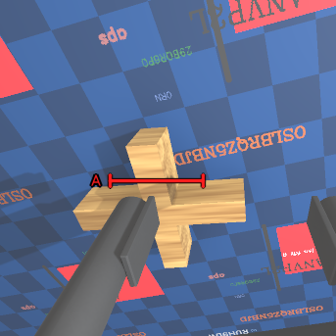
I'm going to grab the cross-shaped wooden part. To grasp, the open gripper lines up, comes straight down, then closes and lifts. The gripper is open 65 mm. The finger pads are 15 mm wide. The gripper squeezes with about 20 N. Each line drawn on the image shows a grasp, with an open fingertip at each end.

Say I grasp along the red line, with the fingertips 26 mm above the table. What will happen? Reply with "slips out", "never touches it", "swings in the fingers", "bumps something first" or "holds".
holds
